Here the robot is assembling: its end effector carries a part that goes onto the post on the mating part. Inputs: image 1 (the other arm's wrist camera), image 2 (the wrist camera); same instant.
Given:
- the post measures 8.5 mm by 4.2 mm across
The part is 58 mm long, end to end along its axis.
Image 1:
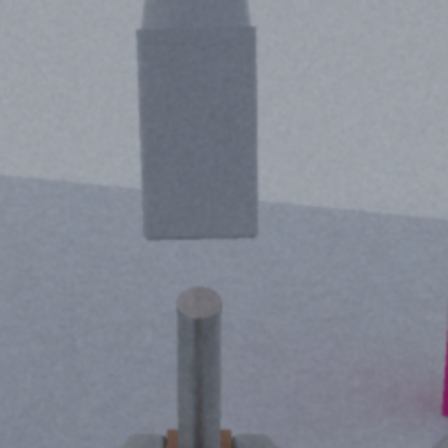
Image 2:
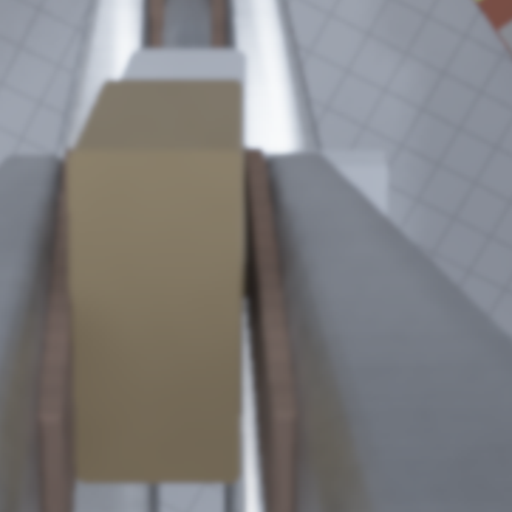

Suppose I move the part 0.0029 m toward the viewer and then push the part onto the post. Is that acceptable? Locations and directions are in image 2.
No. Swing the part's rear end 10.2 degrees away from the viewer, pivoting on its leading end. Then make that move, and push it straight on.
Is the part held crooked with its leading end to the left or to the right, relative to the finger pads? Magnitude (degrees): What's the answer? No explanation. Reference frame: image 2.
right, 2.4 degrees
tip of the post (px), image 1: (199,301)
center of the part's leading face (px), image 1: (201,229)
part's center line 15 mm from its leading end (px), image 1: (196,48)
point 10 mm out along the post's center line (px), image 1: (199,194)
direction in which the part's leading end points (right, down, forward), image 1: [0.02, 0.95, 0.31]
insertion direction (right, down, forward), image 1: [0.00, 0.88, 0.48]
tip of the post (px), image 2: (186,70)
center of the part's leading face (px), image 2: (187,134)
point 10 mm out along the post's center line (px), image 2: (185,111)
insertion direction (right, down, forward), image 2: [0.00, -0.42, 0.91]
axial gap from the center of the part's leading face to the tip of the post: 0.0076 m
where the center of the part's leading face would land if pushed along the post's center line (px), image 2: (188,103)
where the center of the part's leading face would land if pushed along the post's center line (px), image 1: (200,312)
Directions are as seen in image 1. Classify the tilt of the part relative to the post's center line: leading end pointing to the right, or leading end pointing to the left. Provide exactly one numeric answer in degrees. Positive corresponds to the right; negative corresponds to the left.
1.3
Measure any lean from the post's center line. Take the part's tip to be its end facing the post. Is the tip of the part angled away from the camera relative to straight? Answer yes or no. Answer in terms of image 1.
no
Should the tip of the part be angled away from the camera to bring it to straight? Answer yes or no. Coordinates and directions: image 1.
yes
